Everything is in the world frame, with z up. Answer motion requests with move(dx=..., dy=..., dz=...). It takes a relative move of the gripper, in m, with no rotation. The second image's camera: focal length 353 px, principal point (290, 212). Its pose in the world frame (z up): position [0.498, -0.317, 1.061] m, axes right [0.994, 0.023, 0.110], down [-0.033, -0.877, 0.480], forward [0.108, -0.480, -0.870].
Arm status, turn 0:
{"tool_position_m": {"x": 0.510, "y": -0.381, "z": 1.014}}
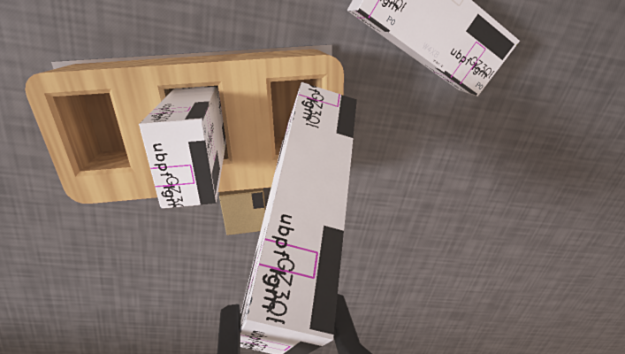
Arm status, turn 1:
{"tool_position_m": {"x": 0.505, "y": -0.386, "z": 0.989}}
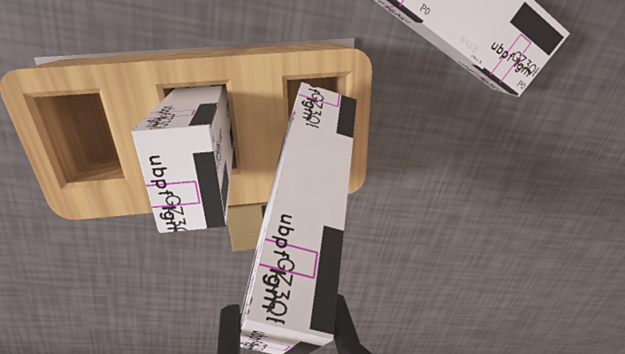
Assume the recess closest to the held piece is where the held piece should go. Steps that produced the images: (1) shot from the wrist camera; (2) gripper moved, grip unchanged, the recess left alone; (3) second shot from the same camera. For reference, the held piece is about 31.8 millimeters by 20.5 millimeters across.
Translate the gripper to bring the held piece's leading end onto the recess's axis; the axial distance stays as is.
move(dx=0.003, dy=-0.004, dz=0.000)
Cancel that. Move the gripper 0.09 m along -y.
move(dx=0.000, dy=-0.090, dz=0.000)
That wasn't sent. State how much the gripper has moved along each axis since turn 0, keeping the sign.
{"x": -0.005, "y": -0.005, "z": -0.025}
